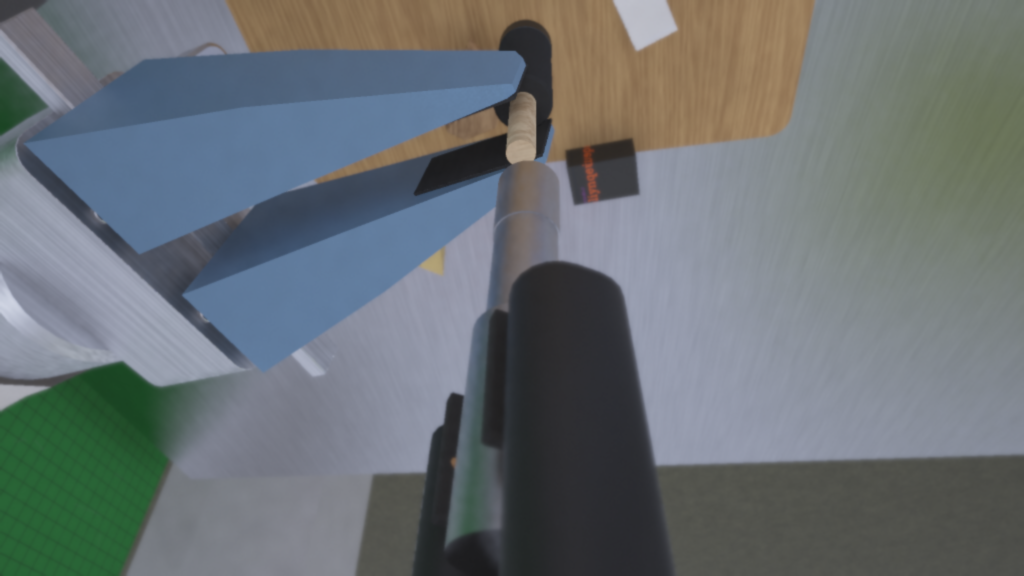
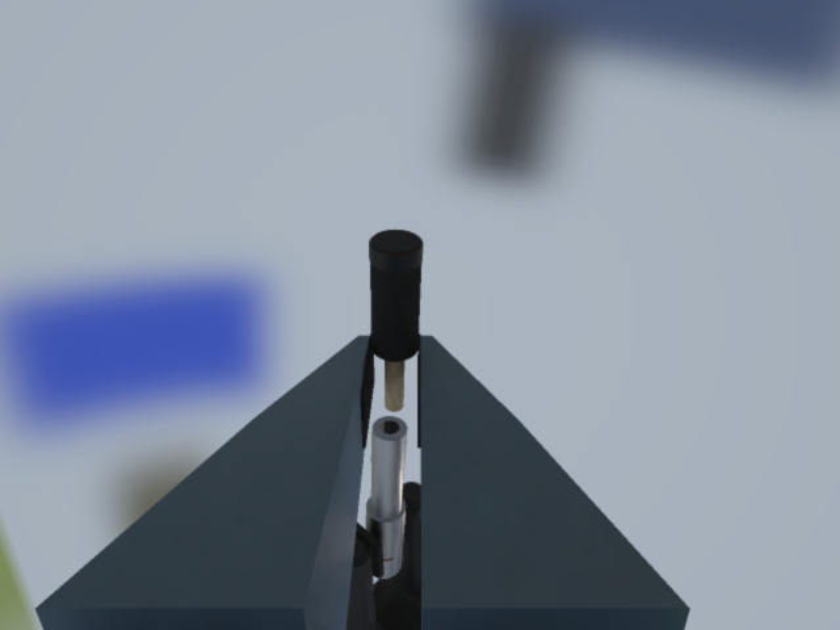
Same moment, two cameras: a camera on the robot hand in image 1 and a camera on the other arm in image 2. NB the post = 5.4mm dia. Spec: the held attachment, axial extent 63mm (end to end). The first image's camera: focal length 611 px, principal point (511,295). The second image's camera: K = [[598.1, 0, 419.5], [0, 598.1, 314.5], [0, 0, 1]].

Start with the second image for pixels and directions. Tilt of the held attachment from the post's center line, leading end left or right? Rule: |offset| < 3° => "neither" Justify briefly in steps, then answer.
Leading end at (389,427)
50 mm back along its center line: (384,538)
If it were straight, that would be at (389,534)
The difference has a component of 4.5 px left
At about 2.96 px/mm, that's 4.5 / 2.96 = 1.5 mm
Its tail end leans asin(1.5 / 50) = 2° that way, so its leading end points right
Answer: neither
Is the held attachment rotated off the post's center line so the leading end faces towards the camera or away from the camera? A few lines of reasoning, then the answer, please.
Leading end at (389,427)
50 mm back along its center line: (384,538)
If it were straight, that would be at (389,534)
The difference has a component of 3.9 px towards the camera
At about 2.55 px/mm, that's 3.9 / 2.55 = 1.5 mm
Its tail end leans asin(1.5 / 50) = 2° that way, so its leading end points away from the camera
Answer: away
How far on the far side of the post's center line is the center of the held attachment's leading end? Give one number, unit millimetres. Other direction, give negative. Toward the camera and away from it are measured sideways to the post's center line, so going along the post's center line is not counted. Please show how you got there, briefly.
The second image: leading end at (389,427), post at (394,405)
The first image: leading end at (528,185), post at (520,153)
Let g be the gap along the axis, d the offset away from the second image's camera, and s the offset to the right in the second image
s ≈ -1.2 mm
In the second image it looks 6.4 mm out along the axis: 0.74 g - 0.67 d = 6.4
In the first image it looks 1.6 mm across the axis (right is positive): 0.91 d - 0.42 s = 1.6
Solving: g = 9.7 mm, d = 1.2 mm
Answer: 1.2
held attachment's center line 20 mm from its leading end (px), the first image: (524,264)
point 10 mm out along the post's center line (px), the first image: (519,183)
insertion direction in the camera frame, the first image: [0.03, -0.68, 0.74]
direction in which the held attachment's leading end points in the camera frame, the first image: [0.05, -0.71, 0.71]
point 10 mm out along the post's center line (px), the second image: (393,430)
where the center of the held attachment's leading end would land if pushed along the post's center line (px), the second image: (390,402)
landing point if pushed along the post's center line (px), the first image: (529,156)
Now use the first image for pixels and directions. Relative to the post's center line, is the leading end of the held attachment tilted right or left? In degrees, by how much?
right, 1°
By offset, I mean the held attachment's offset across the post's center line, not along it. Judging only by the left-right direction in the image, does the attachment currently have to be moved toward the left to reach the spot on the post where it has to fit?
Yes
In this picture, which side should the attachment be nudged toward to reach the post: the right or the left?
It should be nudged toward the left.
